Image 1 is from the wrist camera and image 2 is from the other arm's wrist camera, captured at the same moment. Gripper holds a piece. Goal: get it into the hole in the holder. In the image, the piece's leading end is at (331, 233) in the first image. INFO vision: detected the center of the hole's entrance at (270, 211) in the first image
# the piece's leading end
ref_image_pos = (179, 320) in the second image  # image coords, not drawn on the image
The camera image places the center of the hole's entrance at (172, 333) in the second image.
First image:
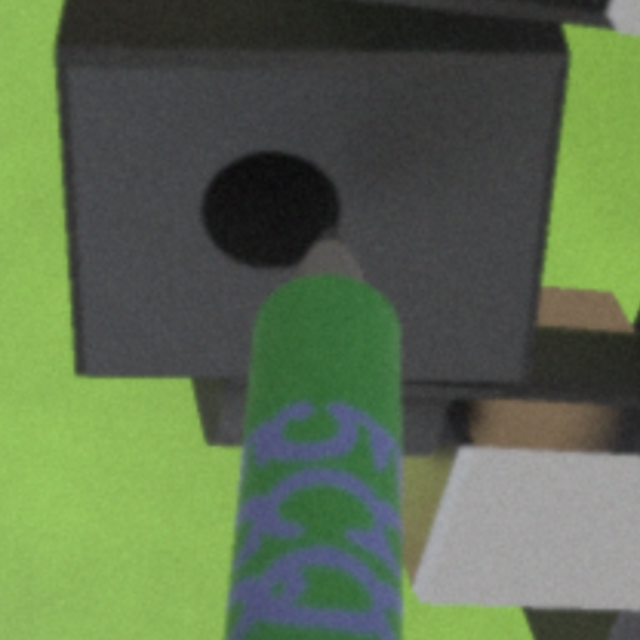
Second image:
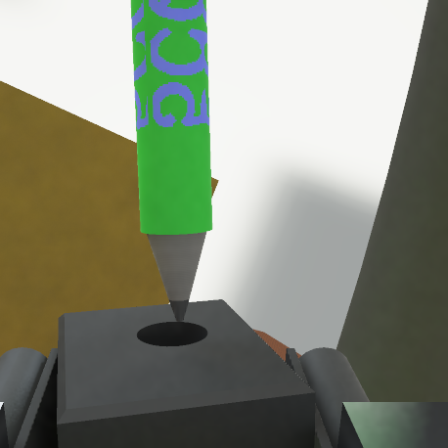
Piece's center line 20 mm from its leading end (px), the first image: (324, 384)
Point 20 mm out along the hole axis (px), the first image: (271, 358)
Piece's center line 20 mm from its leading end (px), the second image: (175, 189)
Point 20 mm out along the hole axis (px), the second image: (168, 210)
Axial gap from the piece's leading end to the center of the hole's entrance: 3.7 mm
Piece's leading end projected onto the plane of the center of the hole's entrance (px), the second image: (180, 343)
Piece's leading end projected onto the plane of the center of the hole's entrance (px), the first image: (330, 208)

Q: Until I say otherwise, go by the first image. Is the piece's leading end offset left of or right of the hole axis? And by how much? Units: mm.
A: 4.8 mm right

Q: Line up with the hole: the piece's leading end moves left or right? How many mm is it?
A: 4.8 mm left

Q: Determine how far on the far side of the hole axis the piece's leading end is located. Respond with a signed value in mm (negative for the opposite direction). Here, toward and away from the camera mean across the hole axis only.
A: -0.1
